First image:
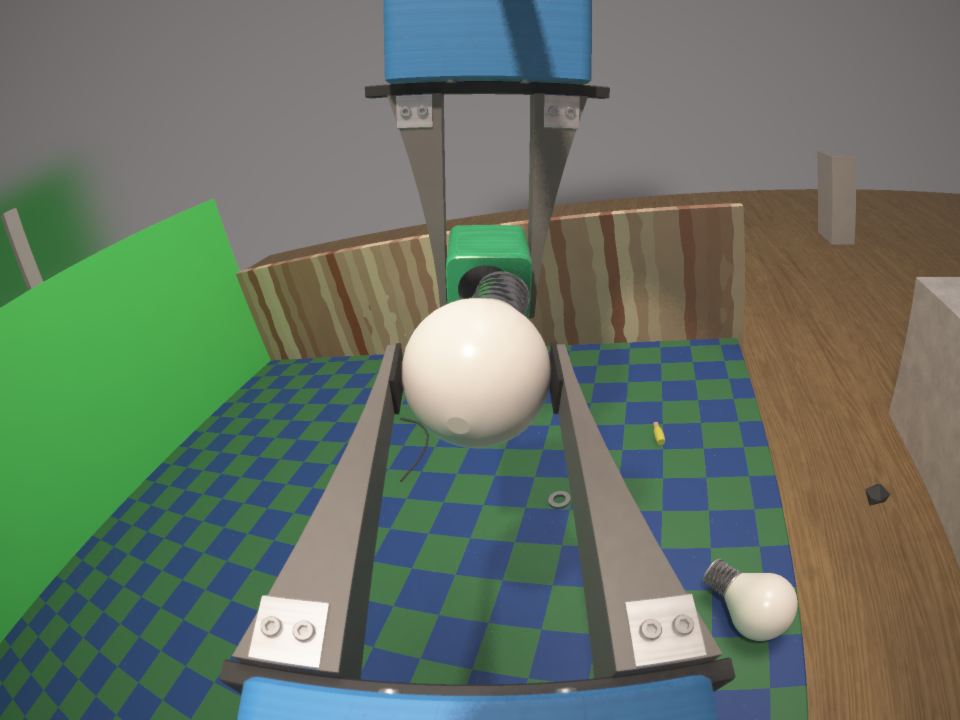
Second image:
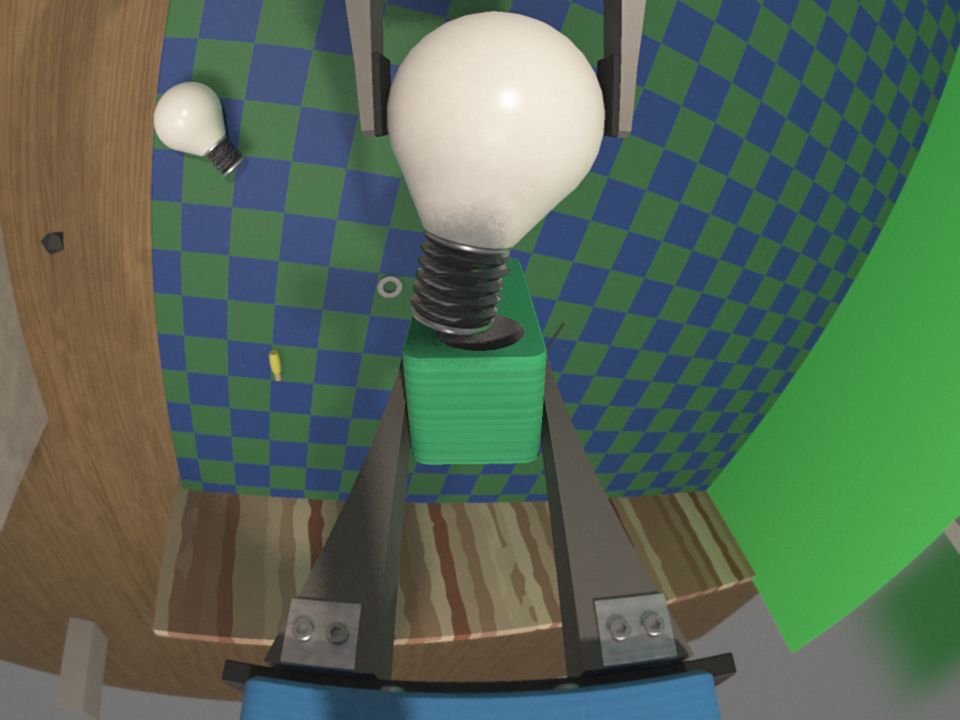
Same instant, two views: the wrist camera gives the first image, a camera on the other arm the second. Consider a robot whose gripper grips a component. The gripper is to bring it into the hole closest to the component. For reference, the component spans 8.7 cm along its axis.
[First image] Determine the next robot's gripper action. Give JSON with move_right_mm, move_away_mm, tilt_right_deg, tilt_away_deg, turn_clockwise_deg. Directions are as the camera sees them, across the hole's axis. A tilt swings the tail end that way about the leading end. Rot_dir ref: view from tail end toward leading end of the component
{"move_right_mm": -8.4, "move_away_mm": 0.0, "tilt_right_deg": 13, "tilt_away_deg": 1, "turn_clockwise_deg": 0}
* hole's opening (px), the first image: (485, 289)
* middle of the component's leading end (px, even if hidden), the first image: (503, 293)
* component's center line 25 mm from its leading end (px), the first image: (493, 323)
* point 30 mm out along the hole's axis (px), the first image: (486, 325)
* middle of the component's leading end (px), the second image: (451, 316)
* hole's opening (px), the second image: (479, 330)
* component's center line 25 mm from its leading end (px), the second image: (468, 236)
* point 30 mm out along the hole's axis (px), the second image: (479, 233)
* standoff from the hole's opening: 5 mm
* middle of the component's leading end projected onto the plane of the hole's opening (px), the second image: (451, 331)
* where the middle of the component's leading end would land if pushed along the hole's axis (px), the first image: (502, 288)

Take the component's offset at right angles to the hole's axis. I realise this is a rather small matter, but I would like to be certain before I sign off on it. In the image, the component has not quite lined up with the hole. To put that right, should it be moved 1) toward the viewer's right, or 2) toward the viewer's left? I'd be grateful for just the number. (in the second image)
1
